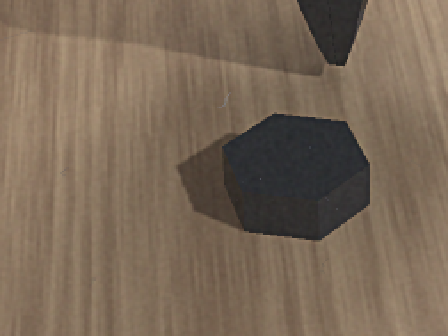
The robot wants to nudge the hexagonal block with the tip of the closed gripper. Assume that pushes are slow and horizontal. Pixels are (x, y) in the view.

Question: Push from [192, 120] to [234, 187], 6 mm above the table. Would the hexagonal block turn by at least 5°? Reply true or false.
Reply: true
